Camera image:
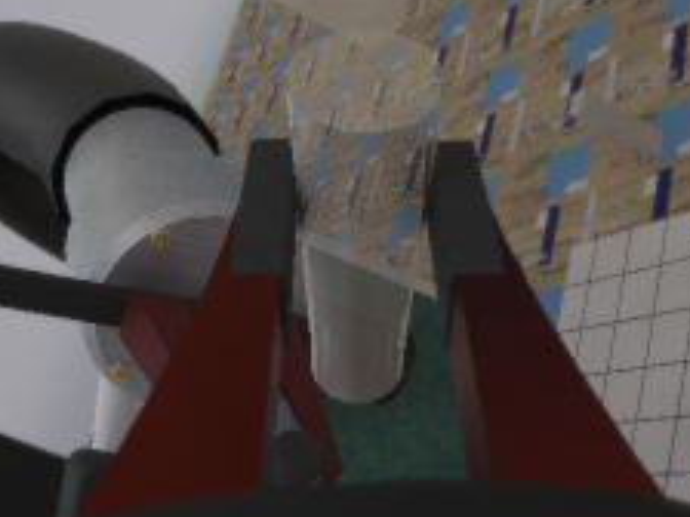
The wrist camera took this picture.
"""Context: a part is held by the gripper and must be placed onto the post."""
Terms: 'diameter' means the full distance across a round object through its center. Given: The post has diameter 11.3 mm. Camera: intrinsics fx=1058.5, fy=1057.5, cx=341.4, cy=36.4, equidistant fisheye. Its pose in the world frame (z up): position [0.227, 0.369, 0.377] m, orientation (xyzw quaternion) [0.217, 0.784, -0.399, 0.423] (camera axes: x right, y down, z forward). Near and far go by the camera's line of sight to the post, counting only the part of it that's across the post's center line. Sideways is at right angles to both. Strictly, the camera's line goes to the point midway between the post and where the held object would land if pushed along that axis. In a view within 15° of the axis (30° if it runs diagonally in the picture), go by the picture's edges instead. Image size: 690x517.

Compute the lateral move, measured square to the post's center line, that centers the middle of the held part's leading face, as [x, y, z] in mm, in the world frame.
[0.3, 4.3, 1.6]

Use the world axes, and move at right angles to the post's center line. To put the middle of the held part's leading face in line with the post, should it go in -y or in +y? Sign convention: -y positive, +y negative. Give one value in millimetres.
-4.3

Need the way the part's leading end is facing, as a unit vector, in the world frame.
[0.84, -0.03, -0.54]

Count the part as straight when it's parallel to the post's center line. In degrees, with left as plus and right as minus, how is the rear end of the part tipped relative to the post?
+17.3°

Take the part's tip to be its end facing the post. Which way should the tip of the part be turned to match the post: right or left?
Left

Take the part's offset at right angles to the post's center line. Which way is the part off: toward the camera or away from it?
Away from the camera, 4.5 mm.

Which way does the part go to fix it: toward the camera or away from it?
Toward the camera, 4.5 mm.

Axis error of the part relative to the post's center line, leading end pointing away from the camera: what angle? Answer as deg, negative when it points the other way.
11.5

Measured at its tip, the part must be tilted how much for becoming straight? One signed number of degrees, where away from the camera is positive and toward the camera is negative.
-11.5°

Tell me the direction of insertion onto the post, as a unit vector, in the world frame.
[0.98, 0.00, -0.21]

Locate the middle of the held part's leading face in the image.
[357, 365]

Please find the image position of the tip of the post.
[301, 451]

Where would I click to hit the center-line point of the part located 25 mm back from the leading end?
[359, 280]

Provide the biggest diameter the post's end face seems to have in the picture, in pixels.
49

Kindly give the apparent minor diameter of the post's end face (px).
38

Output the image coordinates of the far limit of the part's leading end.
[375, 333]

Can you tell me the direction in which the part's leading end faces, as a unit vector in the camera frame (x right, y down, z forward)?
[-0.01, 0.79, 0.61]

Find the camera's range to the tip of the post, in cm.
21.1 cm

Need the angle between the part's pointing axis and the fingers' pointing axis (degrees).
72.7

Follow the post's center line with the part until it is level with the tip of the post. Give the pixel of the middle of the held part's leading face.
[309, 435]

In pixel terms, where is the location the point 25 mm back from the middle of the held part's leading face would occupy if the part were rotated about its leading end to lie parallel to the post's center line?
[413, 282]
